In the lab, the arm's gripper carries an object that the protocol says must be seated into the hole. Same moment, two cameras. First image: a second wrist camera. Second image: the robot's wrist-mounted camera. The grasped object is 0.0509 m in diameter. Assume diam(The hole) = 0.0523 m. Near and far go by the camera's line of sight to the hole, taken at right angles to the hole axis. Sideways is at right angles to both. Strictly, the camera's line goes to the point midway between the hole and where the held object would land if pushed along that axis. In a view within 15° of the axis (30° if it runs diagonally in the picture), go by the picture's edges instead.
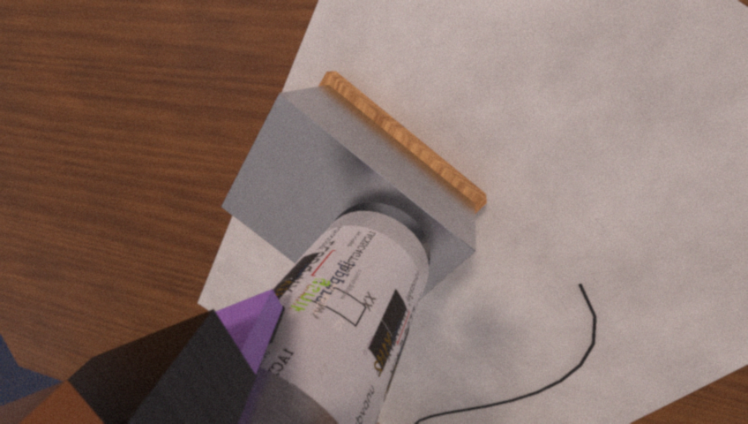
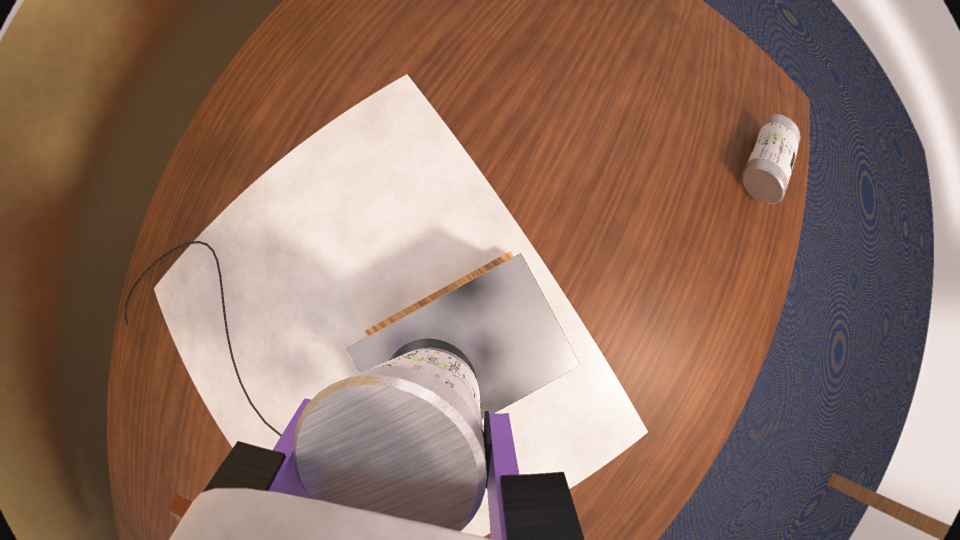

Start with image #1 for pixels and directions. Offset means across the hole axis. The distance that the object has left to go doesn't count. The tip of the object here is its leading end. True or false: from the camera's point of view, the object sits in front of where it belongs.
True

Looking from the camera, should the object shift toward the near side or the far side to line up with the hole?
Far side

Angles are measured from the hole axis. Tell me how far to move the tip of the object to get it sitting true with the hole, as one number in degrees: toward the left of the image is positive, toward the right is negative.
4°

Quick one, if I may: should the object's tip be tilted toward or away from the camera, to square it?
Away

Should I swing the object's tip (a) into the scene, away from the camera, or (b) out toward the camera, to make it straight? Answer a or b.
a

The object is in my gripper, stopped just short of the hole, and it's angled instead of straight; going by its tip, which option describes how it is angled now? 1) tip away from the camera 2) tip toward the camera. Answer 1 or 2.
2
